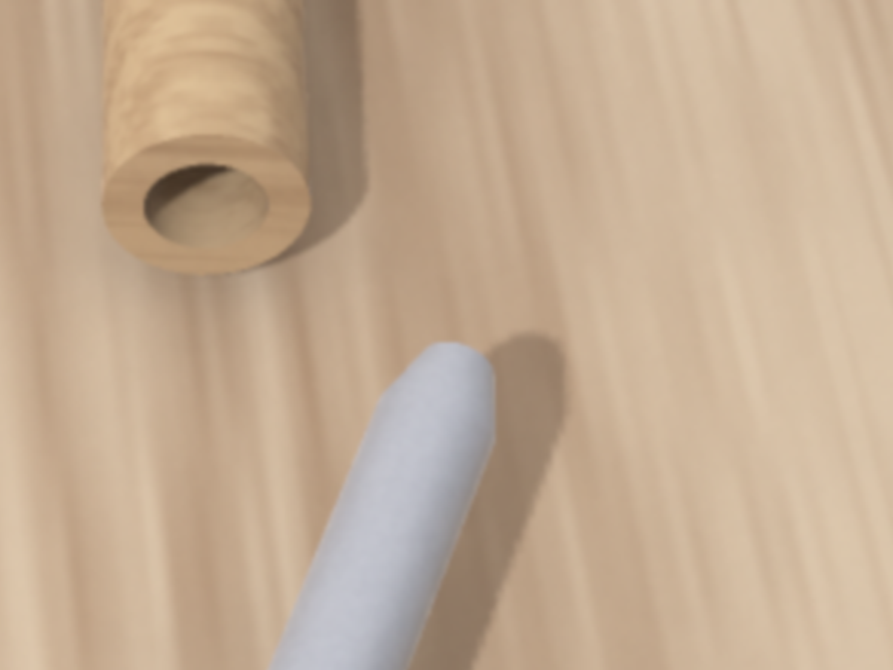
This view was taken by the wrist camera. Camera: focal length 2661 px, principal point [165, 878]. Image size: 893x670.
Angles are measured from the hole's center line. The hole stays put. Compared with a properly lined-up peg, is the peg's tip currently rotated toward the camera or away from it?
The tip is rotated 2° away from the camera.
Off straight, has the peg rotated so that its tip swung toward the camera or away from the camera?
Away from the camera
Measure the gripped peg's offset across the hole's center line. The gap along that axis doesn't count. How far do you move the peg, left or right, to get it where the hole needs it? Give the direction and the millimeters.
17.6 mm left
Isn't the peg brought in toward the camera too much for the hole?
Yes
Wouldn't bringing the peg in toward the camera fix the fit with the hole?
No
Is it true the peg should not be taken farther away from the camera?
No
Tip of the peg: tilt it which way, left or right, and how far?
20° to the left
